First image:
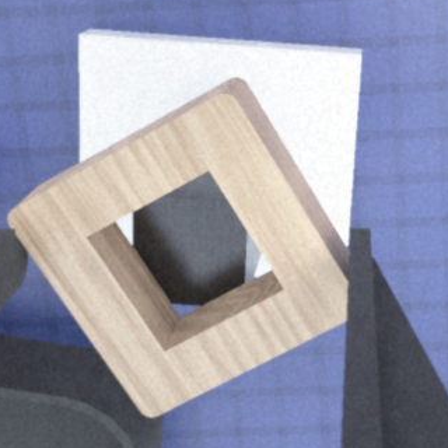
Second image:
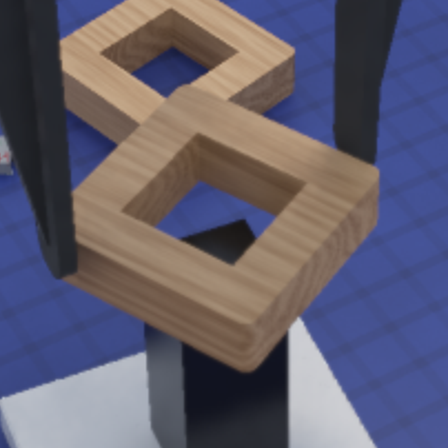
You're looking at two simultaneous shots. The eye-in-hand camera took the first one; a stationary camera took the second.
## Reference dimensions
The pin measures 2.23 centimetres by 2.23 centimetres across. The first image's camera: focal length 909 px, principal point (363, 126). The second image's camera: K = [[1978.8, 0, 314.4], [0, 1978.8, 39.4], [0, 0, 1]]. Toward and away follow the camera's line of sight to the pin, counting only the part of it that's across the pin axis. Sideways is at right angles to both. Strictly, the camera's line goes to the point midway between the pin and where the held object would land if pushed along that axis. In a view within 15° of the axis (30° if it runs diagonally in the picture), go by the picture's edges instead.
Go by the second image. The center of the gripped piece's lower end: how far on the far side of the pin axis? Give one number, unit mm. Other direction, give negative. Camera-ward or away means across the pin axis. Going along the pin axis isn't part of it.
5.3
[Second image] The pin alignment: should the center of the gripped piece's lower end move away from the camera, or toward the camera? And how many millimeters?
toward, 5.3 mm
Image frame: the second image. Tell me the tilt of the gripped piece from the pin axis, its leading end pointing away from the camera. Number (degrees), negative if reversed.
1
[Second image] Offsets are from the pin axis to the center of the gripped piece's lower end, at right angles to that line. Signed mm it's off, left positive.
-0.7 mm
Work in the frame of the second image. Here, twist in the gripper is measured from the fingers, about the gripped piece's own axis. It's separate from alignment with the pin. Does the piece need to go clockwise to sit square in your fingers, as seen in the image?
Yes
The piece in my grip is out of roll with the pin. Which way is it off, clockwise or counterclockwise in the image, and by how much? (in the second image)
Counterclockwise, by 33°.
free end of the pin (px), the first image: (189, 253)
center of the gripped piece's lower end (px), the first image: (200, 234)
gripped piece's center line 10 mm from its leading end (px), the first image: (190, 255)
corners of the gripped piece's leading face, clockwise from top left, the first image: (30, 189), (241, 71), (367, 279), (163, 382)
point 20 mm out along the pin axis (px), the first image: (166, 297)
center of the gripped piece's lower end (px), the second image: (216, 245)
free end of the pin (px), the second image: (213, 272)
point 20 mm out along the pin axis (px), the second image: (211, 199)
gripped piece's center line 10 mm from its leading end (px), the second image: (215, 209)
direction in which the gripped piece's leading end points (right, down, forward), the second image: [-0.01, 0.75, 0.66]
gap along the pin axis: 2.0 mm
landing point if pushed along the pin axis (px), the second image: (216, 252)
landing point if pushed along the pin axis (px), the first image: (202, 231)
